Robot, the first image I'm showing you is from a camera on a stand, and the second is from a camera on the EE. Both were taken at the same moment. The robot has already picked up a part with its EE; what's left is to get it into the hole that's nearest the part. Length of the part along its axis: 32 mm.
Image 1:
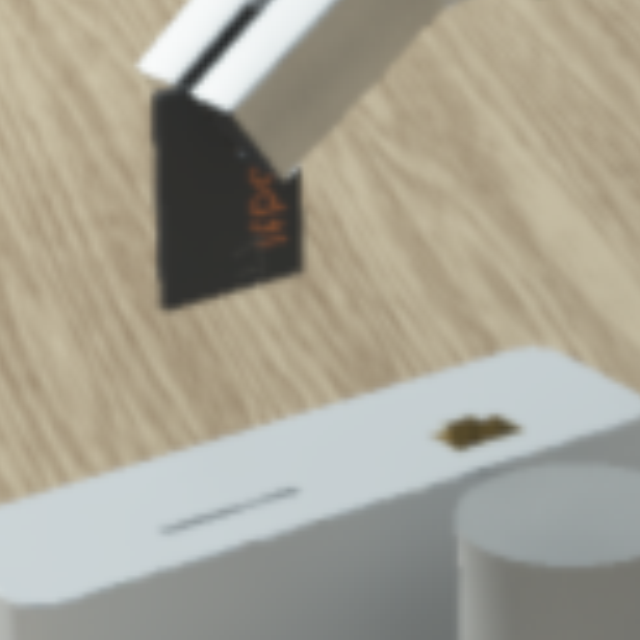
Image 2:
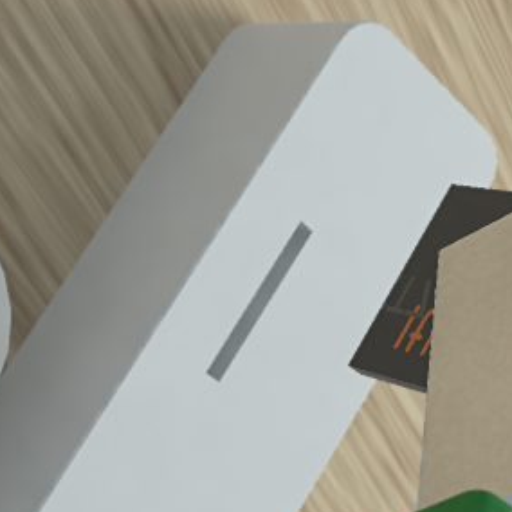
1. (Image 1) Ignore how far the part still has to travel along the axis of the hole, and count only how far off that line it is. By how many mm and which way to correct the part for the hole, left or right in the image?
1.8 mm left
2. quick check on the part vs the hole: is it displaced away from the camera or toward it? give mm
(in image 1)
toward the camera, 8.8 mm
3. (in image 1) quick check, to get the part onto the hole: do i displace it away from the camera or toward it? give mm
away from the camera, 8.8 mm
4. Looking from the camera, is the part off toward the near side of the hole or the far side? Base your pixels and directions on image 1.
Near side
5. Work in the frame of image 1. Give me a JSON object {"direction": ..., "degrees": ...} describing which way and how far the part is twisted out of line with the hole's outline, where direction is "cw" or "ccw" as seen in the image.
{"direction": "ccw", "degrees": 2}
